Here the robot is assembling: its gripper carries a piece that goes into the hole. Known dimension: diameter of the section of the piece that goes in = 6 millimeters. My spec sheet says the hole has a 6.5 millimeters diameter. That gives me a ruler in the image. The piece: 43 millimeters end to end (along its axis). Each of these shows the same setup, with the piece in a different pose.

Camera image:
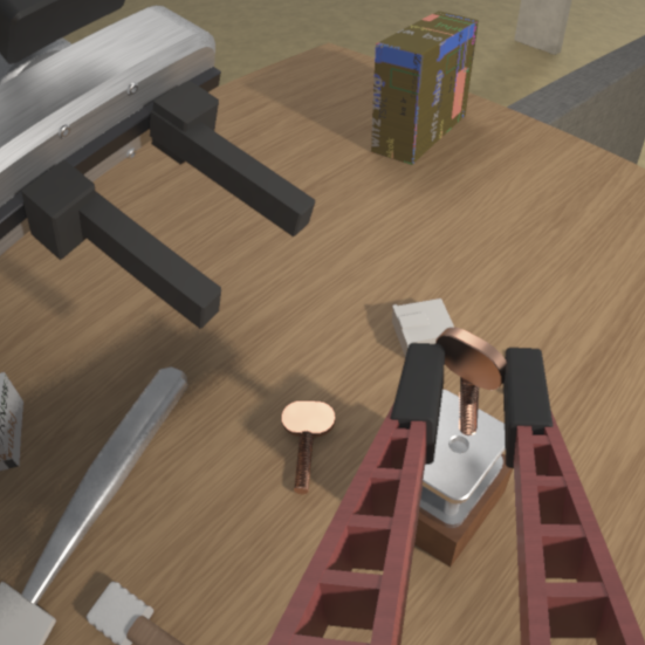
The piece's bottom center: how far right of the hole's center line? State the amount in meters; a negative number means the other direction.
0.0019

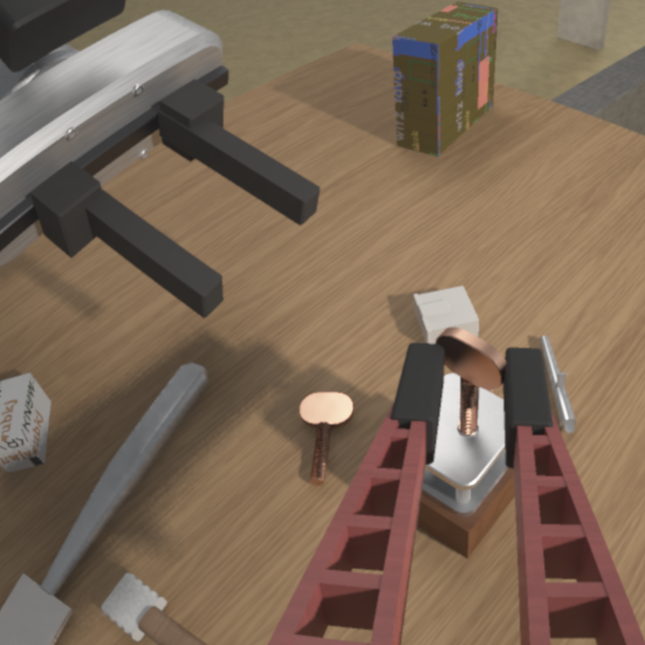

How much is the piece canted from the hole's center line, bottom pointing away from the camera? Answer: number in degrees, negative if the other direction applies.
0

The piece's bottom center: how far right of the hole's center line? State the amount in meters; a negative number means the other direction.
0.0000

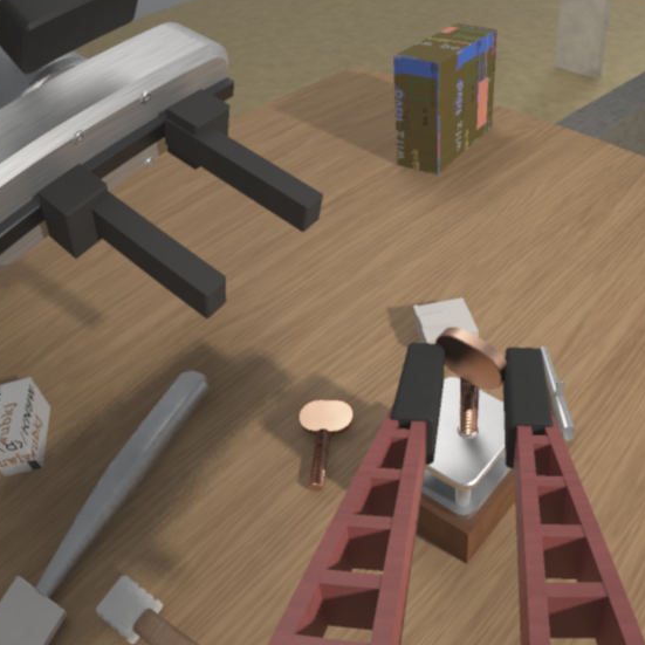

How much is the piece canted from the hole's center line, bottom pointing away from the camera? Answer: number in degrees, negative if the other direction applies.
3

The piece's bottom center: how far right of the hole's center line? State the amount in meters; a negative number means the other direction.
0.0000

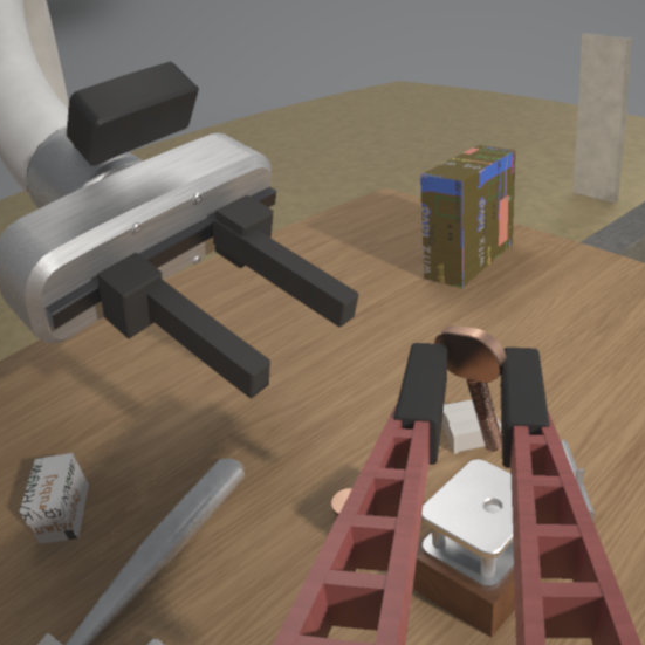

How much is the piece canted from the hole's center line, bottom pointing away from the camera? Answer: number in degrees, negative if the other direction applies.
-1

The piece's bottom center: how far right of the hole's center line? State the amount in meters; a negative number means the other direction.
-0.0001

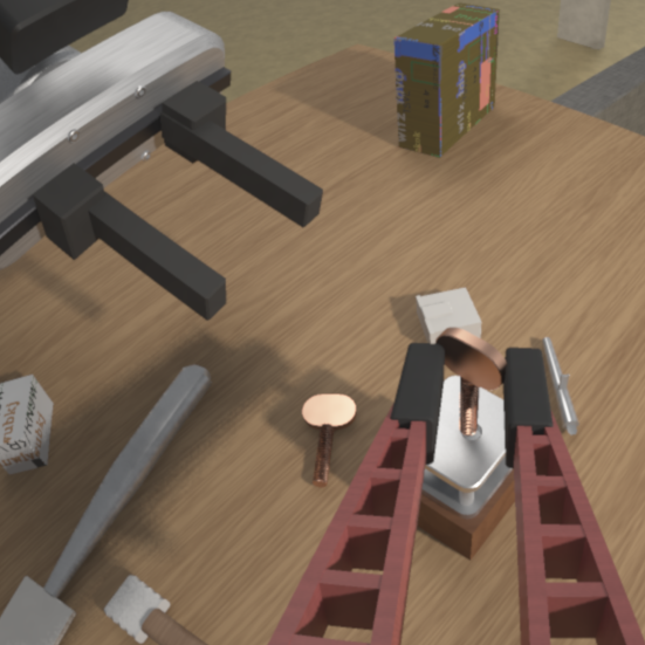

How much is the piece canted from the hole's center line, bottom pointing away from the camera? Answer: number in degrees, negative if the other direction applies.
0

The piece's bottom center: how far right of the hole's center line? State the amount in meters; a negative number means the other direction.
-0.0012

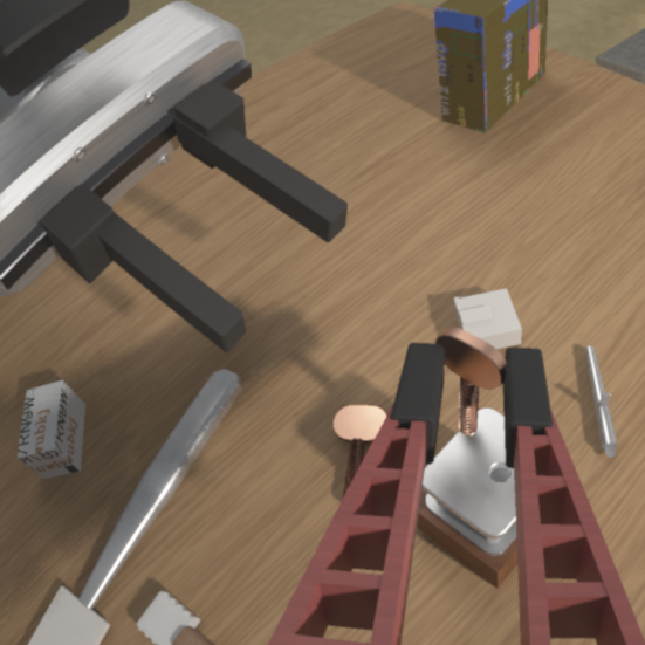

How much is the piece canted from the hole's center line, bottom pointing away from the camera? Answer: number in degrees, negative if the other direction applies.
-6

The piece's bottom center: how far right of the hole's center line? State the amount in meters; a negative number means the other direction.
-0.0097
